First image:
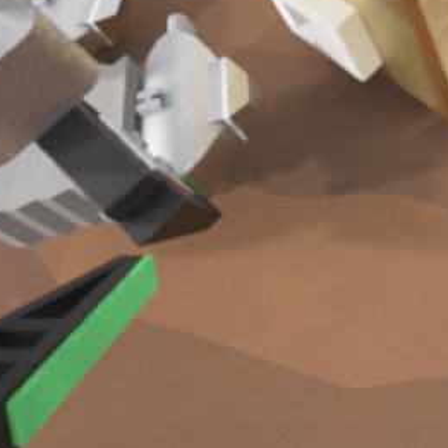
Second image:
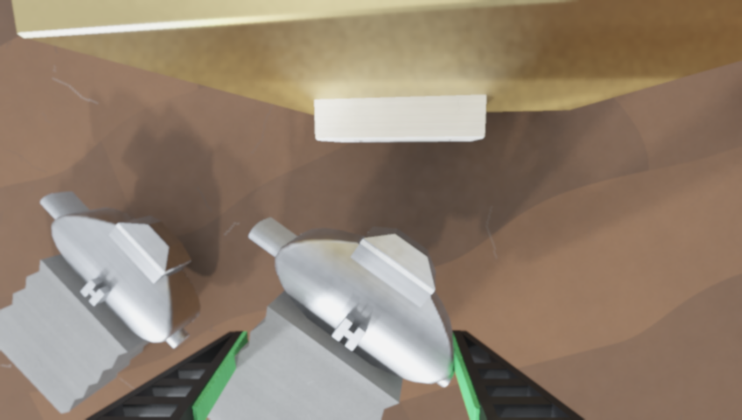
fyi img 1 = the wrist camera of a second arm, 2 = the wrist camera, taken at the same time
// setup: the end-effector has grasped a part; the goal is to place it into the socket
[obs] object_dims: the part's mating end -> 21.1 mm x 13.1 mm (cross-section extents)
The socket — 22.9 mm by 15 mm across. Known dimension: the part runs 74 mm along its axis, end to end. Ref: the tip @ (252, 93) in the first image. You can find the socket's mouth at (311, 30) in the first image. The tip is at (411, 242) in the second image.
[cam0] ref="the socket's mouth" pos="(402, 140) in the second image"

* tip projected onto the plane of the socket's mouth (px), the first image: (317, 33)
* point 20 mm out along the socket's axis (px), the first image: (261, 75)
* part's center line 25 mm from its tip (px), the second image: (358, 313)
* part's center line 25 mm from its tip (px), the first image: (169, 119)

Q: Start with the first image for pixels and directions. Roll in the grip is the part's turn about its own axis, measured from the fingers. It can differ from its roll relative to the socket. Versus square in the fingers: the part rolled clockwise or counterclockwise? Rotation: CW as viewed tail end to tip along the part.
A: counterclockwise
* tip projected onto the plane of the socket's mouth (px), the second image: (413, 140)

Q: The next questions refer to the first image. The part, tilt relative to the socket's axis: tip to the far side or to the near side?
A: near side

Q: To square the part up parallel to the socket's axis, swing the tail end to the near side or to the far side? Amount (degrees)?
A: 25° to the near side
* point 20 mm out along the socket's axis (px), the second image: (402, 220)

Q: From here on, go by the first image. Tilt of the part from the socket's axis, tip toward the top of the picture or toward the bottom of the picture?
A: down

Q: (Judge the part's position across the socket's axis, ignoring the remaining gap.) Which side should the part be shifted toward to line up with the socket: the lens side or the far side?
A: the far side

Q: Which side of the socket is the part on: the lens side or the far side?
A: the lens side
